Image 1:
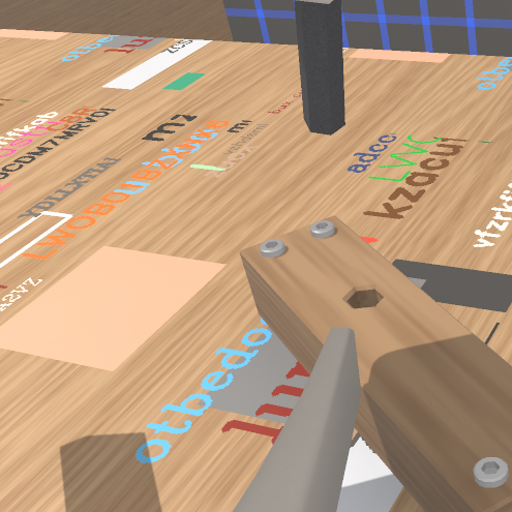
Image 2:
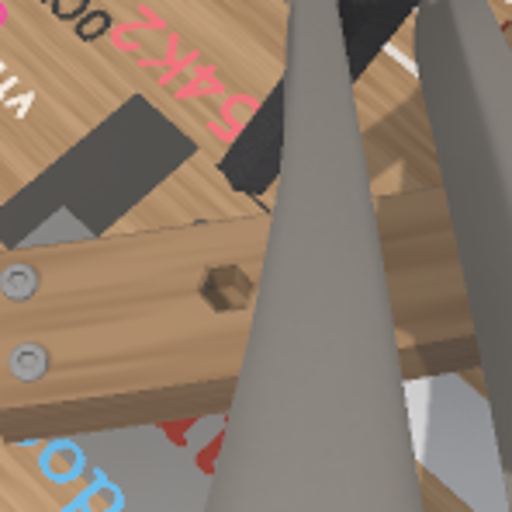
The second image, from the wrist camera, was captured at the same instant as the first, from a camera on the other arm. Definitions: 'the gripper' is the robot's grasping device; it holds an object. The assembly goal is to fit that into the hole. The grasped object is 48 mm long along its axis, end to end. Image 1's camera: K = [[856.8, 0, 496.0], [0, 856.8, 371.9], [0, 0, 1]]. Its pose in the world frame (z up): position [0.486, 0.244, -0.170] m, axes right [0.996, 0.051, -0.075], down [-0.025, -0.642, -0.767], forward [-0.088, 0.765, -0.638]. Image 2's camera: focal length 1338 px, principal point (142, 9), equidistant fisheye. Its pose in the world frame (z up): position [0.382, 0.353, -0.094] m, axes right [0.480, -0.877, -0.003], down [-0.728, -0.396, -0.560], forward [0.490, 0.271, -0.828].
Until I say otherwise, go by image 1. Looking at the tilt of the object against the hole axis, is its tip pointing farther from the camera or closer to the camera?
Farther
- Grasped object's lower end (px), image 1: (324, 123)
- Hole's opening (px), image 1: (364, 296)
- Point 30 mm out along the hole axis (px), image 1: (333, 148)
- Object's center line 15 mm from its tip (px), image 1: (320, 43)
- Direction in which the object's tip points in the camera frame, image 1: [-0.12, 0.56, 0.82]
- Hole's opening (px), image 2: (227, 285)
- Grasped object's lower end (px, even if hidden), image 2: (245, 171)
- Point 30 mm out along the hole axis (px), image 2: (241, 185)
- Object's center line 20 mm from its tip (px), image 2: (321, 73)
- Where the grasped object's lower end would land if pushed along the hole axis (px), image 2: (228, 289)
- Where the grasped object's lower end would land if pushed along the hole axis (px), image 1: (361, 297)
